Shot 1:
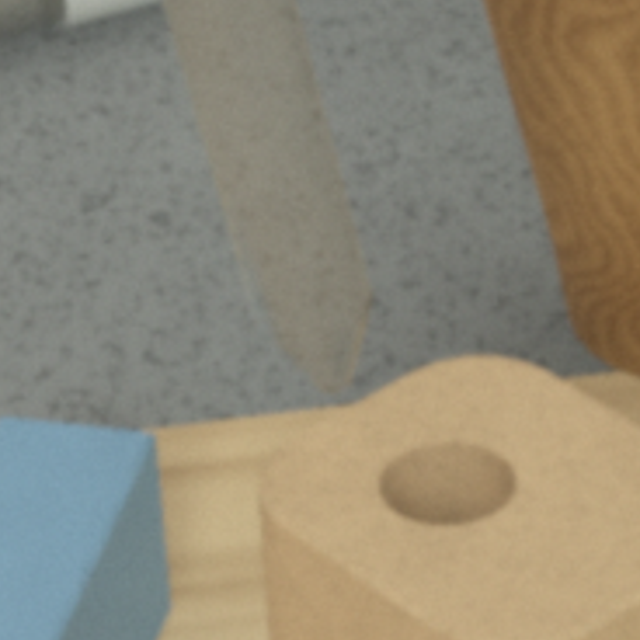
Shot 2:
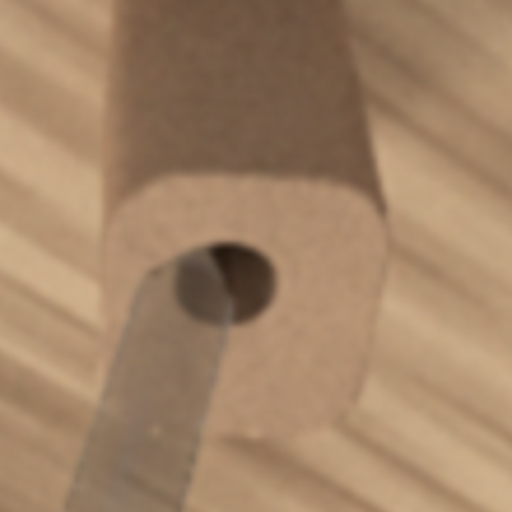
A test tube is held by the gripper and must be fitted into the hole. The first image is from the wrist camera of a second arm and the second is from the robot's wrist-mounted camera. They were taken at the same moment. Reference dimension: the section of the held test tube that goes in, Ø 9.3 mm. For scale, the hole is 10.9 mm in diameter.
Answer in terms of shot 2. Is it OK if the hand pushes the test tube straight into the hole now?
No. Swing the test tube's tail end 11° to the right and 2° further from the camera, pivoting on its tip. Move the test tube 2.5 mm to the right and 9.0 mm further from the camera. Then push it straight in.
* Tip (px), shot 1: [335, 384]
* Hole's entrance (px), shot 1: [447, 483]
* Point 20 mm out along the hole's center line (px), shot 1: [438, 273]
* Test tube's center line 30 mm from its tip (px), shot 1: [254, 91]
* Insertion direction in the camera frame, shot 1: [0.04, 0.82, 0.57]
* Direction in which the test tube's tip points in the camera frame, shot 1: [0.19, 0.73, 0.65]
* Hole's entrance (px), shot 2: [225, 285]
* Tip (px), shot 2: [198, 256]
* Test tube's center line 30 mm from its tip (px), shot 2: [141, 450]
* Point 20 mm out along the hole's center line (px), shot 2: [234, 409]
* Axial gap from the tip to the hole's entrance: 7.3 mm
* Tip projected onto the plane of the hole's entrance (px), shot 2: [196, 215]
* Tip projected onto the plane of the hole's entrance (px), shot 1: [339, 458]
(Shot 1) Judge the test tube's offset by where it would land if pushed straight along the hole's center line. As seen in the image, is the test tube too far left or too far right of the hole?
Too far left
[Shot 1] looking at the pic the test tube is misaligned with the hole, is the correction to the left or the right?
to the right
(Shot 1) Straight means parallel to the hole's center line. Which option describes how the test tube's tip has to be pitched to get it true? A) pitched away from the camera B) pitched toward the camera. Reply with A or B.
B
